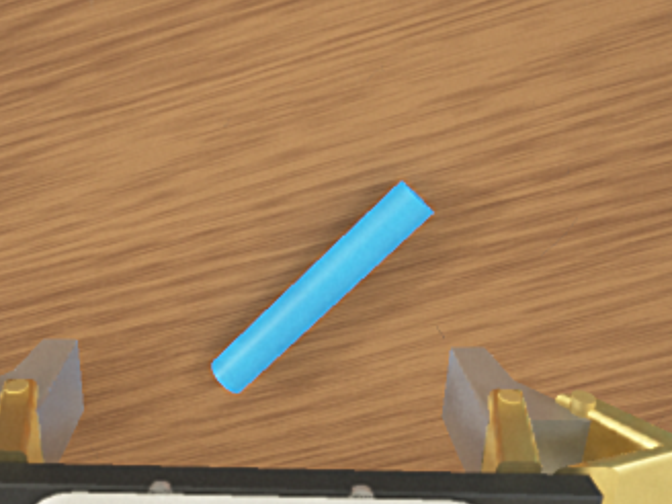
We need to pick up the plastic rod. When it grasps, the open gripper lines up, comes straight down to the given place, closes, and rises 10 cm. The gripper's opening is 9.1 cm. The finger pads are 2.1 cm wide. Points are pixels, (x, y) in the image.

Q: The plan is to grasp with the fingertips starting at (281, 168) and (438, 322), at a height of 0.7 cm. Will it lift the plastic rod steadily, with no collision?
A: Yes
